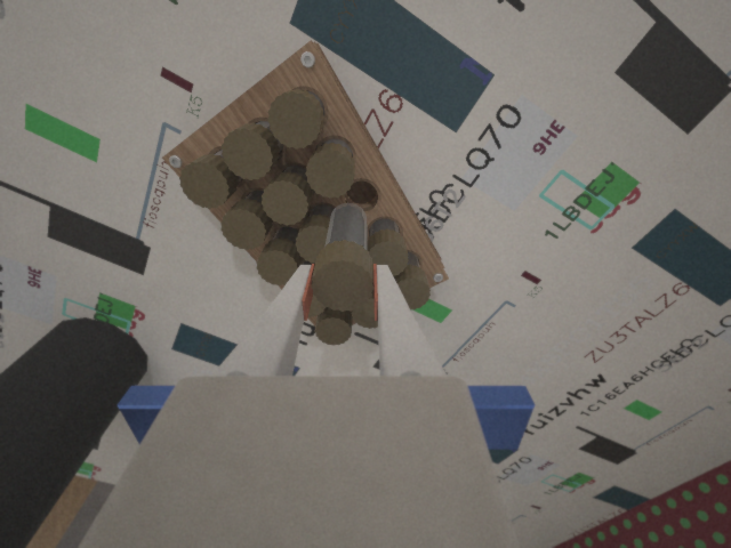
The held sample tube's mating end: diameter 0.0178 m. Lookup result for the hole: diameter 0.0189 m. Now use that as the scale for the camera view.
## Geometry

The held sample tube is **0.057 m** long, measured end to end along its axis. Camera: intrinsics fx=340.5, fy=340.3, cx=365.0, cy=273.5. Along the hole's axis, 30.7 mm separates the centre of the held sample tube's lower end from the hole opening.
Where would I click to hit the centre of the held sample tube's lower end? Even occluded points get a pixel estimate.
(348, 219)

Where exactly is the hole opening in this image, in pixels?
(361, 198)

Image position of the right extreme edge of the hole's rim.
(377, 199)

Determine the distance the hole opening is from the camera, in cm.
19.8 cm

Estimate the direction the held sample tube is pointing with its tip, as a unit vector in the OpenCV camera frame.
[0.00, -0.56, 0.83]

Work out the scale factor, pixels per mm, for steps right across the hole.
1.8

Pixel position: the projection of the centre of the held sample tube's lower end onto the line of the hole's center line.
(360, 219)

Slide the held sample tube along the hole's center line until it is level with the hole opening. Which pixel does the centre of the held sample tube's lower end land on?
(350, 197)
